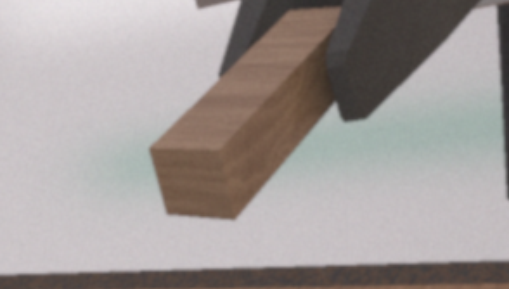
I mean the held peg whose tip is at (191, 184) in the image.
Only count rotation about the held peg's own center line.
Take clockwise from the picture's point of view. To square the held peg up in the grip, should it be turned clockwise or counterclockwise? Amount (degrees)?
Counterclockwise, 5 degrees
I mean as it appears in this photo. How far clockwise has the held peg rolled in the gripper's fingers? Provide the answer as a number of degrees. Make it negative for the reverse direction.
5
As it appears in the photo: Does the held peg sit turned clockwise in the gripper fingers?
Yes
